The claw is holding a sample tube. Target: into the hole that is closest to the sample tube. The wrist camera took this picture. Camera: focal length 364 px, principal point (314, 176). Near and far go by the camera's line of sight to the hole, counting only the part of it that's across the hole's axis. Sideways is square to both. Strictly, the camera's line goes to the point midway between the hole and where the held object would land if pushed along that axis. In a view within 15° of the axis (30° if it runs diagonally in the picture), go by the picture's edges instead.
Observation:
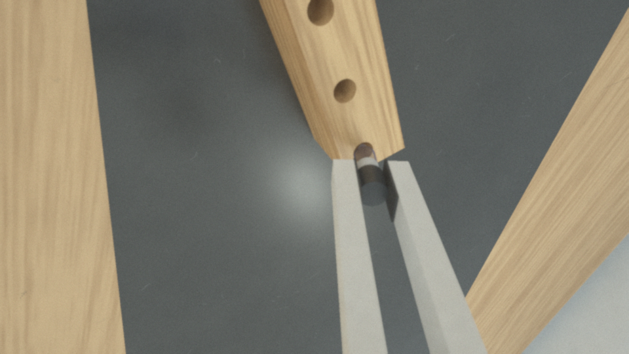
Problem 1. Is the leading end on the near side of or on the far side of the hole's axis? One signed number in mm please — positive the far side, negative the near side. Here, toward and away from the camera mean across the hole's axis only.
-3
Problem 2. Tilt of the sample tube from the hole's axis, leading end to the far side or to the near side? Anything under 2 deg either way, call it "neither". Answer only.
far side
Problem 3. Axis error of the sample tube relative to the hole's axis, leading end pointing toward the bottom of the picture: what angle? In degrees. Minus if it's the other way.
-16
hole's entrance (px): (363, 152)
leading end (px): (362, 146)
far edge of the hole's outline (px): (369, 157)
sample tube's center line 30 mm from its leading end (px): (370, 183)
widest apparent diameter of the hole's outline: 22 px
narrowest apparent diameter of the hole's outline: 17 px
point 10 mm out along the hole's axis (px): (373, 162)
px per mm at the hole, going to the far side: 1.6
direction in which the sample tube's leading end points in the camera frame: [0.00, -0.55, 0.83]
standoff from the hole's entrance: 1 mm
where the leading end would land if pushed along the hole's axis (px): (361, 145)
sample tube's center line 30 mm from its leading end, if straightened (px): (397, 180)
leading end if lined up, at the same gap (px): (363, 152)
